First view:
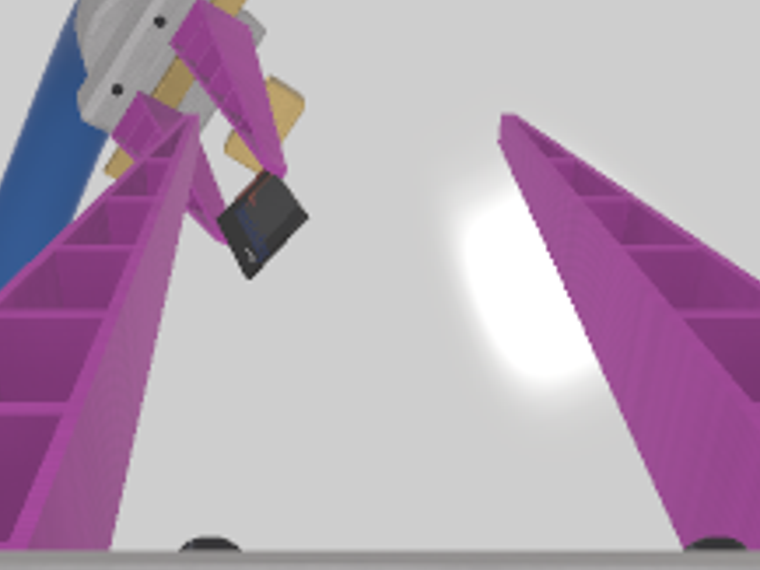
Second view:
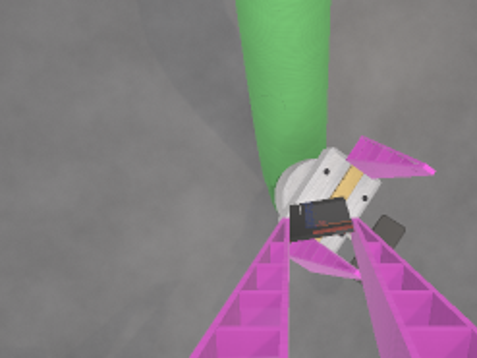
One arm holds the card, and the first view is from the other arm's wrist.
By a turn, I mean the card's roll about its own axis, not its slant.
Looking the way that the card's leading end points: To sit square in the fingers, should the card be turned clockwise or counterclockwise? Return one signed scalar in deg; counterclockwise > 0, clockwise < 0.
-10
